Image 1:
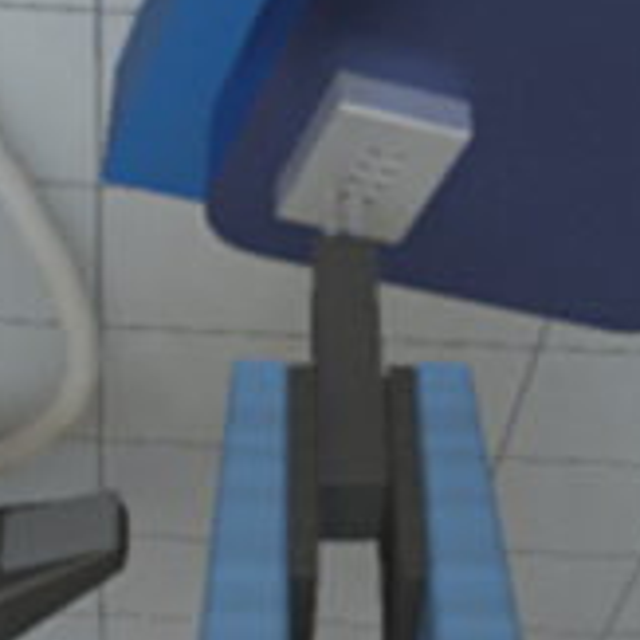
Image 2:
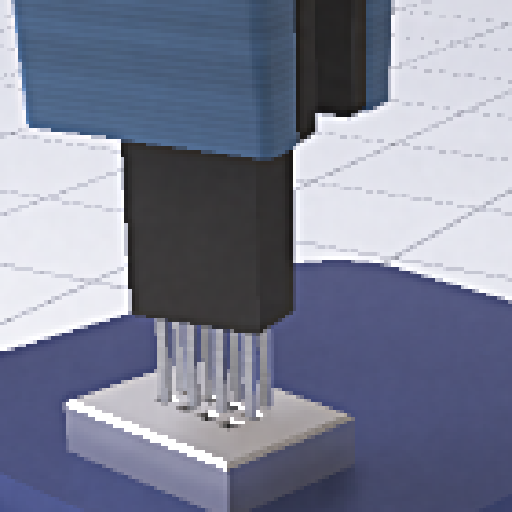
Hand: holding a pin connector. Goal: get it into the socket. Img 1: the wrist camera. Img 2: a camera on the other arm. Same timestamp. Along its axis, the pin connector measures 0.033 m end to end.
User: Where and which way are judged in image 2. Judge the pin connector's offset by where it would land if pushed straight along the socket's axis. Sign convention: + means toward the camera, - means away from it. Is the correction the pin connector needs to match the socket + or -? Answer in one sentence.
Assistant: The correction is -.
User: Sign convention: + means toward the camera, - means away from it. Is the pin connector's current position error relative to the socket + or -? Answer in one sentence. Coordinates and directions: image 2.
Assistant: The error is +.
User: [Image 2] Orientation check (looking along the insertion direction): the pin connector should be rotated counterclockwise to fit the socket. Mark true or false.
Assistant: False
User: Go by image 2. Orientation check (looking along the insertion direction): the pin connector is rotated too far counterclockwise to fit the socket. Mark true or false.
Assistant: True
